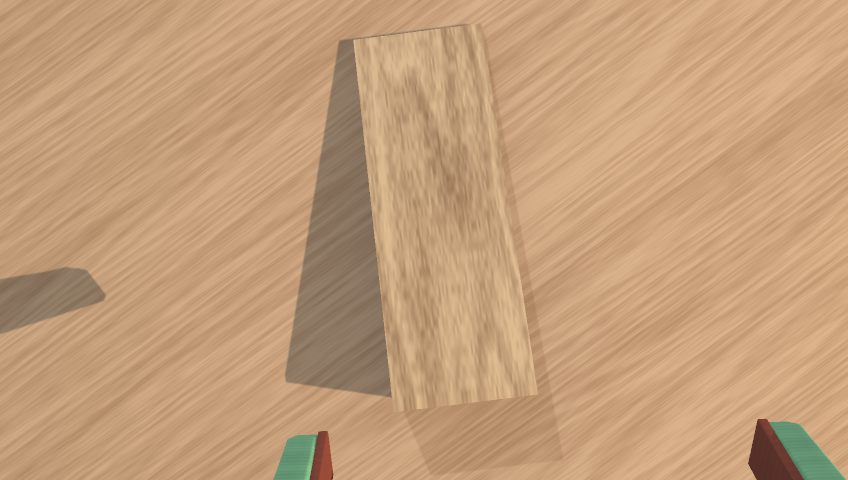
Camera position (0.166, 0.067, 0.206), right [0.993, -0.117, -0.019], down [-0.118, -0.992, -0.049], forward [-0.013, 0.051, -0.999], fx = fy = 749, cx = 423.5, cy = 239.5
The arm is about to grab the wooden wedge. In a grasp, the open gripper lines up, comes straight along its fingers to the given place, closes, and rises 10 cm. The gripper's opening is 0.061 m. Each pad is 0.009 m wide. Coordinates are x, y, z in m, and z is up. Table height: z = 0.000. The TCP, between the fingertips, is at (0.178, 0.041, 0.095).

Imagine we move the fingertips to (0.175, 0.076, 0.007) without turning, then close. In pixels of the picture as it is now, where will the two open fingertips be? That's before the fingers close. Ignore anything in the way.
(351, 241) and (581, 234)

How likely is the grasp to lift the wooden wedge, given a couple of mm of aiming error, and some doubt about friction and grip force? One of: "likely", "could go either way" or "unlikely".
likely

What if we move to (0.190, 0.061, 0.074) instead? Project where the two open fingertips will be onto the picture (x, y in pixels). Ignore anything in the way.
(400, 302) and (750, 291)

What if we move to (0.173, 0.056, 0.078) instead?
(302, 344) and (663, 333)

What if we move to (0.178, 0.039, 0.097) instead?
(330, 467) and (758, 455)

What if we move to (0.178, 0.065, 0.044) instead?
(352, 285) and (635, 277)
